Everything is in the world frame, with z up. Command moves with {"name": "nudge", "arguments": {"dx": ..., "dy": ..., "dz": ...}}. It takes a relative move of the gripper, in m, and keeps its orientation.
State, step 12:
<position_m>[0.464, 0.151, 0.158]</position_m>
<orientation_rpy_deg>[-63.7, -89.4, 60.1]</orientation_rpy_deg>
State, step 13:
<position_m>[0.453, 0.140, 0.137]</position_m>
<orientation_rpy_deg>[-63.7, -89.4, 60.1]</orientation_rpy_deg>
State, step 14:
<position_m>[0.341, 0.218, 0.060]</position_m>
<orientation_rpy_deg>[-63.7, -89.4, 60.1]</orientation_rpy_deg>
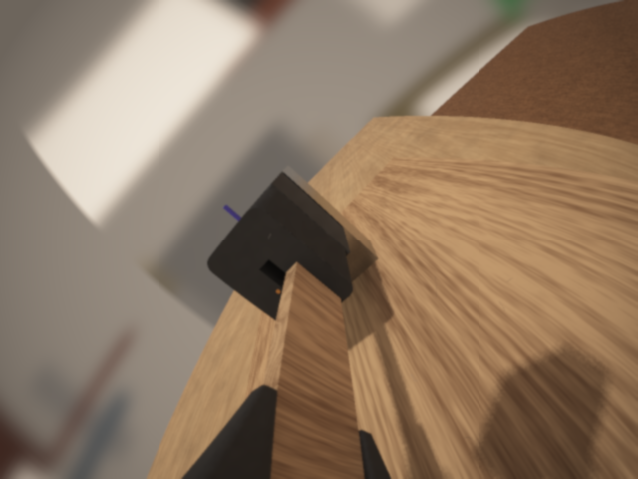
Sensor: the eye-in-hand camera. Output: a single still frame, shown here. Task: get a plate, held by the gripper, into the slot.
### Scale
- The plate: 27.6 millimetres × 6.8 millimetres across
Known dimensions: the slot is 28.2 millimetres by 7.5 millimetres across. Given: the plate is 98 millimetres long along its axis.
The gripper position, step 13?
[0.453, 0.140, 0.137]

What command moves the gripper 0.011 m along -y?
{"name": "nudge", "arguments": {"dx": 0.000, "dy": -0.011, "dz": 0.000}}
